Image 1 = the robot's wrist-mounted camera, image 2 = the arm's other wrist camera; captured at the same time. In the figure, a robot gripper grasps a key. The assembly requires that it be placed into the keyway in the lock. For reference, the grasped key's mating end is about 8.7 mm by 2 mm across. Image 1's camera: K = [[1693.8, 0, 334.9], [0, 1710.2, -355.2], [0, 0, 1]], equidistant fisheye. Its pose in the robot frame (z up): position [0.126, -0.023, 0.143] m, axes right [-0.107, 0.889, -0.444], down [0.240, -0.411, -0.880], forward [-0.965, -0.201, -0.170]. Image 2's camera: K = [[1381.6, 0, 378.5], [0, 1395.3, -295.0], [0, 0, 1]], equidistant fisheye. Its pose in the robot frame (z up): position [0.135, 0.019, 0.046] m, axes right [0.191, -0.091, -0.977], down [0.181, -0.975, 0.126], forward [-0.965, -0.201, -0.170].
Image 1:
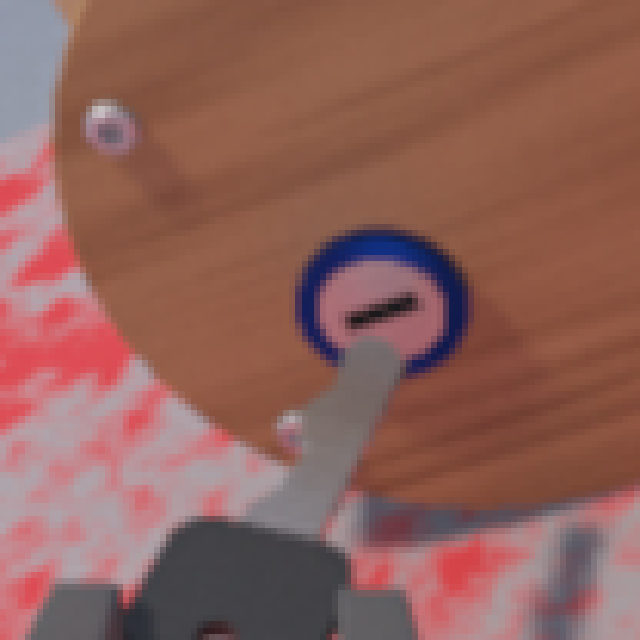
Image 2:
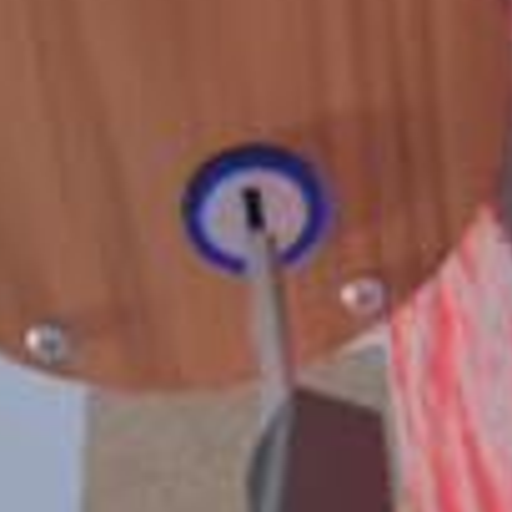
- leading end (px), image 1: (375, 343)
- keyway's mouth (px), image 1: (381, 312)
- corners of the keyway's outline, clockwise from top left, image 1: (340, 315), (413, 290), (423, 308), (350, 332)
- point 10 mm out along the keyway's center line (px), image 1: (374, 364)
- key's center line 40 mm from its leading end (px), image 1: (248, 589)
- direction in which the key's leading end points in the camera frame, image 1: [0.32, -0.28, 0.91]
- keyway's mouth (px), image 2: (254, 215)
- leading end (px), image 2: (257, 239)
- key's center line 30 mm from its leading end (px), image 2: (279, 407)
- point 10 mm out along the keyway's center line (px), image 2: (262, 252)
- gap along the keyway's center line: 6.4 mm
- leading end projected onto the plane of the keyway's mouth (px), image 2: (252, 215)
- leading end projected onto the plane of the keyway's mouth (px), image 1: (380, 310)
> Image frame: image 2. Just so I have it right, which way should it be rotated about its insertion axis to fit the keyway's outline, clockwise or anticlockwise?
Anticlockwise
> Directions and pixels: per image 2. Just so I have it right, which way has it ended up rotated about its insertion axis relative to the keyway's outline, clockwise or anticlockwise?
Clockwise
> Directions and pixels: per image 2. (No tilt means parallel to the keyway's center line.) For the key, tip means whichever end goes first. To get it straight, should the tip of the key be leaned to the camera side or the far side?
Lean it 12° to the far side.
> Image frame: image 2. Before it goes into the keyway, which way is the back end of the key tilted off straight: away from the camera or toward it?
The back end is tilted 12° away from the camera.
